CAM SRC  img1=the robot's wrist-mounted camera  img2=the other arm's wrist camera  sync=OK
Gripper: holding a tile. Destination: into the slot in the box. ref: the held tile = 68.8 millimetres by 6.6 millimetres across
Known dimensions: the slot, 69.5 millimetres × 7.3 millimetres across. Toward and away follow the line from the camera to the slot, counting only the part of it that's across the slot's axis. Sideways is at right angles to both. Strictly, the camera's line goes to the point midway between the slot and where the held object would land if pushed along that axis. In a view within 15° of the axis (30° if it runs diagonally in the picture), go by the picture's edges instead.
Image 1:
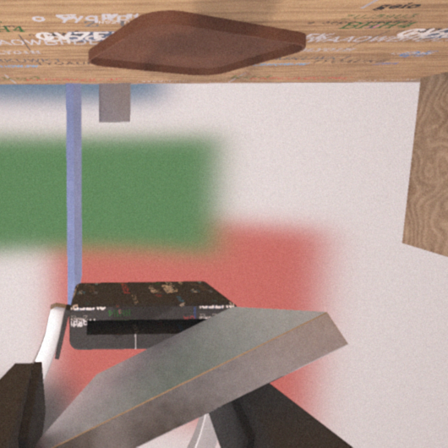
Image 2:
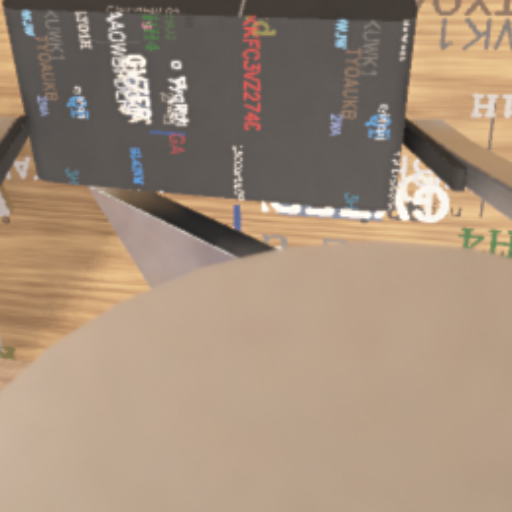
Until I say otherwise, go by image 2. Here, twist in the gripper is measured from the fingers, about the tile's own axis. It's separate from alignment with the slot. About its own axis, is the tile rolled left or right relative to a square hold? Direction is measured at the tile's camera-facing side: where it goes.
Left
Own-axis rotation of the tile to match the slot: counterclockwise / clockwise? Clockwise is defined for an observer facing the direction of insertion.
Clockwise
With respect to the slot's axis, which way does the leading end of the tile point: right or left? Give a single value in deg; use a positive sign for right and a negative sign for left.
-12
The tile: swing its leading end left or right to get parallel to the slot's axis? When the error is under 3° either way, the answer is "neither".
Right
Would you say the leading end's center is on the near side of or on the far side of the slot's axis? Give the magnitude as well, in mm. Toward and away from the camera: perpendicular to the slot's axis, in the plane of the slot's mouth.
Near side, 4.0 mm
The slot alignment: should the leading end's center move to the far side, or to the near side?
Far side
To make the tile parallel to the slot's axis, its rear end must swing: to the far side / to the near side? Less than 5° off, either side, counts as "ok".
Near side
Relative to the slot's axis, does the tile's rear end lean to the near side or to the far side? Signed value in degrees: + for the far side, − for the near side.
14
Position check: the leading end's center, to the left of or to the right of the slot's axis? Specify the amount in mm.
Left, 2.9 mm
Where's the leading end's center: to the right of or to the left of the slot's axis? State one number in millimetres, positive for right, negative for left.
-2.9
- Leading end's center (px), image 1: (167, 347)
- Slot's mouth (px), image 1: (157, 326)
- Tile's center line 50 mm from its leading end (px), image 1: (170, 365)
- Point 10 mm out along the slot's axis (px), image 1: (161, 334)
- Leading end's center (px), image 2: (194, 223)
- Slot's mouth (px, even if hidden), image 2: (203, 167)
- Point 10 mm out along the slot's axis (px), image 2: (205, 199)
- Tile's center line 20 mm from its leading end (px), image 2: (213, 263)
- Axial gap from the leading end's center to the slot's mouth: 14.1 mm
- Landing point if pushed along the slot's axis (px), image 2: (191, 179)
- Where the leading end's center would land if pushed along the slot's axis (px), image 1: (161, 335)
